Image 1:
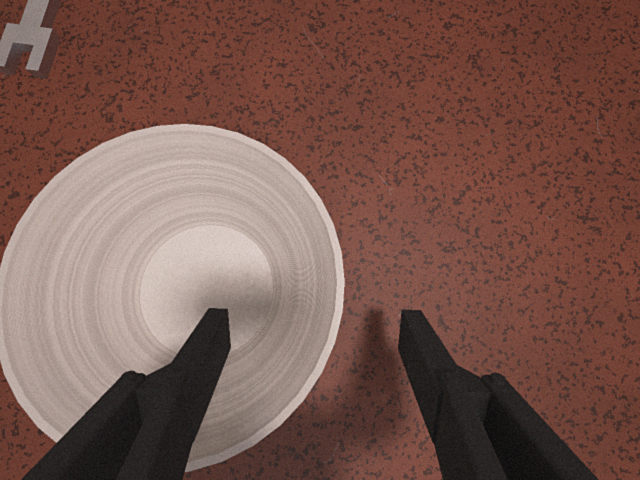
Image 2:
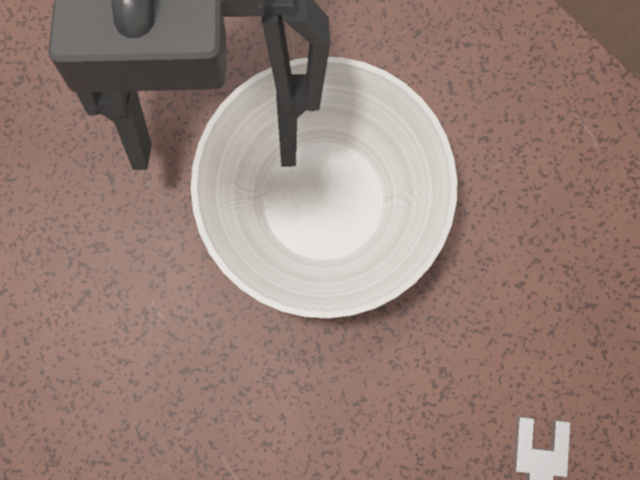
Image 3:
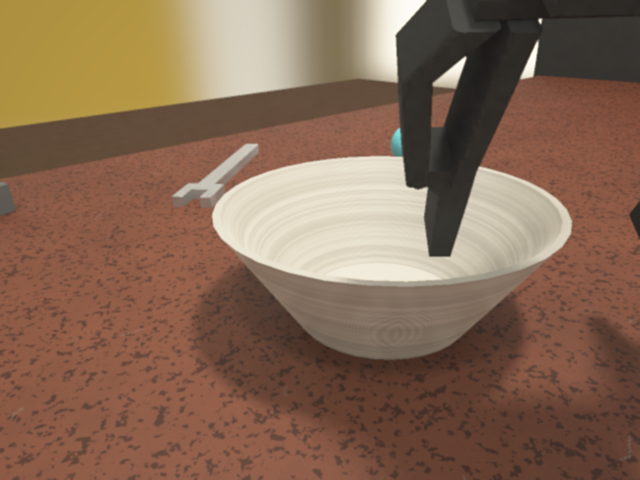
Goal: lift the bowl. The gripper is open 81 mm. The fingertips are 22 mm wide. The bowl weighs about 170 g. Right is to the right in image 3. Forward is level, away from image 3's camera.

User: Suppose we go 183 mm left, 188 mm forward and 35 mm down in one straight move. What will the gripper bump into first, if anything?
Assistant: The bowl
